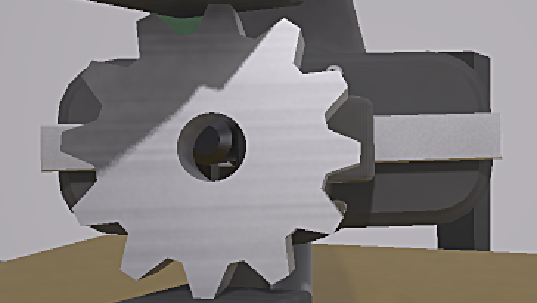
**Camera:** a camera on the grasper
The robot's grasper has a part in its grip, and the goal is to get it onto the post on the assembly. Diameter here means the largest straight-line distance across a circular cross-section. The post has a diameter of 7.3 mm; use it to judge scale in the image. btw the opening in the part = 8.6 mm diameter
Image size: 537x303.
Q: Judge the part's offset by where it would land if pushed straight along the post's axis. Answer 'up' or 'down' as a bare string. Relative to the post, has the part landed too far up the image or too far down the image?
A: down
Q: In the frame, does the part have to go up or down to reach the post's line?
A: It has to go up in the frame.
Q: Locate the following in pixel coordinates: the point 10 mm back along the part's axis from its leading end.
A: (212, 147)
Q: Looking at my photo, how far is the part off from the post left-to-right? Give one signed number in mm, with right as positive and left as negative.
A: +3.6 mm
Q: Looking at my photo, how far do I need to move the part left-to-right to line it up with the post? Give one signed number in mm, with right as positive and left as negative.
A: -3.6 mm
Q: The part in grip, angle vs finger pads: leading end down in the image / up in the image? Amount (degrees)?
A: 4° down
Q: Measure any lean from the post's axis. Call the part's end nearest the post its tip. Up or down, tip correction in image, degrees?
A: Up 4°
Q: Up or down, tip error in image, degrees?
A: Down 4°
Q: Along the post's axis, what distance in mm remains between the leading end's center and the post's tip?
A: Hard to tell when looking along the axis: roughly 2 to 15 mm. A look from the side would settle it.
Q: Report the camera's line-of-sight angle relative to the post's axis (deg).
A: 10
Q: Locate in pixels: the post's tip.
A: (204, 139)
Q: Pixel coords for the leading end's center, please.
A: (224, 152)
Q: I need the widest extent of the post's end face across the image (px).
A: 30
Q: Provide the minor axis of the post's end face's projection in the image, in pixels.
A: 30
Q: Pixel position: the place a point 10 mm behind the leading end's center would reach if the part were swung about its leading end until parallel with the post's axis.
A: (212, 152)
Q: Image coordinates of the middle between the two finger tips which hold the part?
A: (243, 149)
